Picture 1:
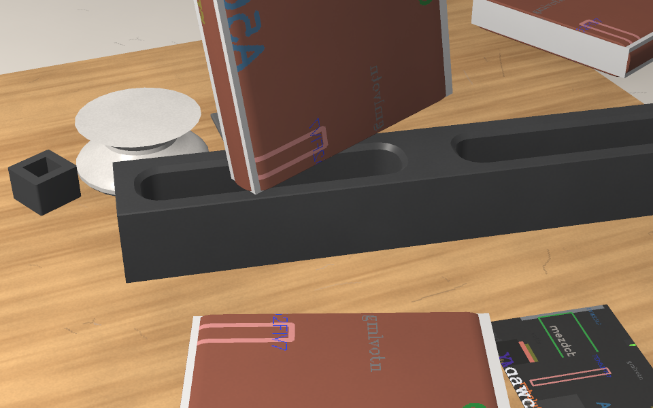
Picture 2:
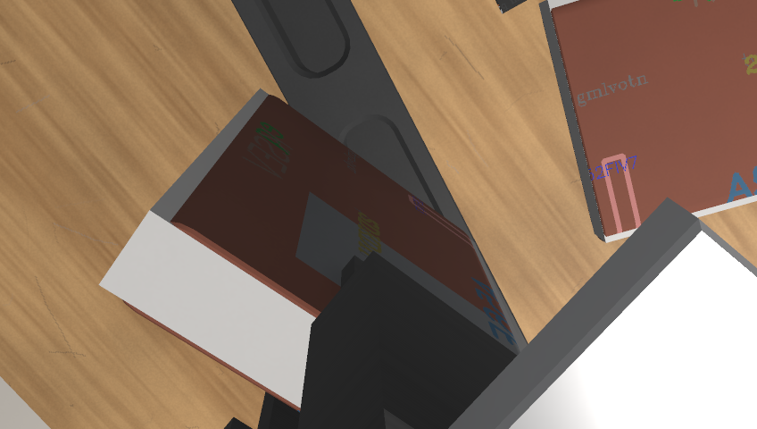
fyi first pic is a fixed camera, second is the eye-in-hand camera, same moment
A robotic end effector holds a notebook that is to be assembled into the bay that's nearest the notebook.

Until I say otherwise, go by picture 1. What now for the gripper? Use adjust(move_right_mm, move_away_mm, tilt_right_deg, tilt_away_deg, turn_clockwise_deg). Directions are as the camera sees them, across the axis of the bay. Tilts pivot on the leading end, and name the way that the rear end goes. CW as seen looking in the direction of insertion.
adjust(-24.6, -13.7, 7, 1, 25)

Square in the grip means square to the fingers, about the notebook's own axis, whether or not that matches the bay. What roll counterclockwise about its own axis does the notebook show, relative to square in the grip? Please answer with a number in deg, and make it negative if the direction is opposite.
2
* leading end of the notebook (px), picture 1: (345, 134)
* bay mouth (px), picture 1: (273, 170)
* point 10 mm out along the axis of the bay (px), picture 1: (272, 144)
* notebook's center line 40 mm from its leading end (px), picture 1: (330, 28)
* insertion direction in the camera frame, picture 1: [0.00, 0.84, 0.55]
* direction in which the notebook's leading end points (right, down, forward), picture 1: [0.13, 0.82, 0.55]
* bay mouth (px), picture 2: (421, 241)
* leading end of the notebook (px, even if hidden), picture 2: (360, 186)
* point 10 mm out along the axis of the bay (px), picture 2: (422, 248)
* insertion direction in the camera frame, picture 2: [0.02, -0.20, 0.98]
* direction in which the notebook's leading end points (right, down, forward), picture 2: [-0.03, -0.32, 0.95]
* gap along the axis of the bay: 6 mm
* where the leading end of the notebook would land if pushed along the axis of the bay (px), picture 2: (360, 183)
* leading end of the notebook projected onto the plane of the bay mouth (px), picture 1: (345, 148)
